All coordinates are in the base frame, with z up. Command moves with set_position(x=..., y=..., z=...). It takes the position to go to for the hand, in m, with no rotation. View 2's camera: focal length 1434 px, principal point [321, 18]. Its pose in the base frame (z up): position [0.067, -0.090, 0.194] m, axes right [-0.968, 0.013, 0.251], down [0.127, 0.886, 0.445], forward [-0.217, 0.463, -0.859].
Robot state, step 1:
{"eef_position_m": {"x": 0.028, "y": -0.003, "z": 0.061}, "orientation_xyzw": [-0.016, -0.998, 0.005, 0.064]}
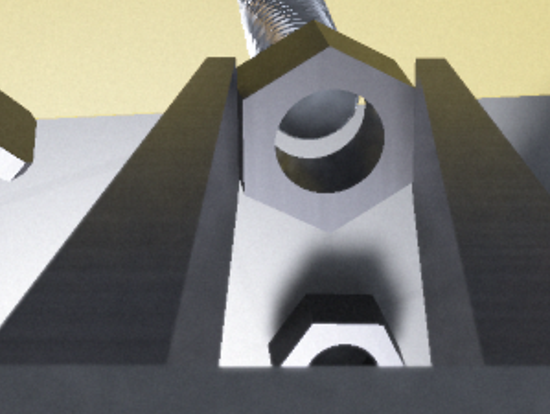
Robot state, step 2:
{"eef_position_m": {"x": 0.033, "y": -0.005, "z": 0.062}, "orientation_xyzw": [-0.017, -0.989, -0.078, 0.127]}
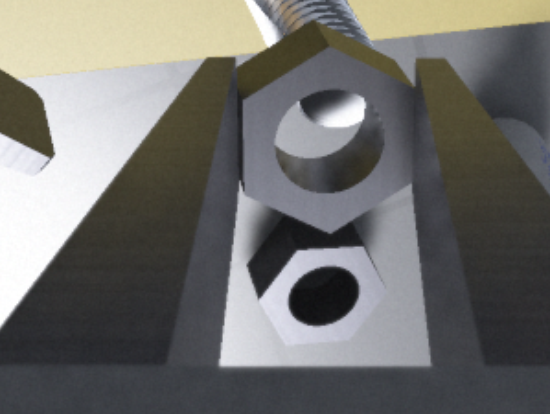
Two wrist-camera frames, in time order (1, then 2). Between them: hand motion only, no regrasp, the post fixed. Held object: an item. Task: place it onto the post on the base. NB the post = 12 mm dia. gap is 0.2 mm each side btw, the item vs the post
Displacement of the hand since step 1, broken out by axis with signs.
{"x": 0.005, "y": -0.002, "z": 0.001}
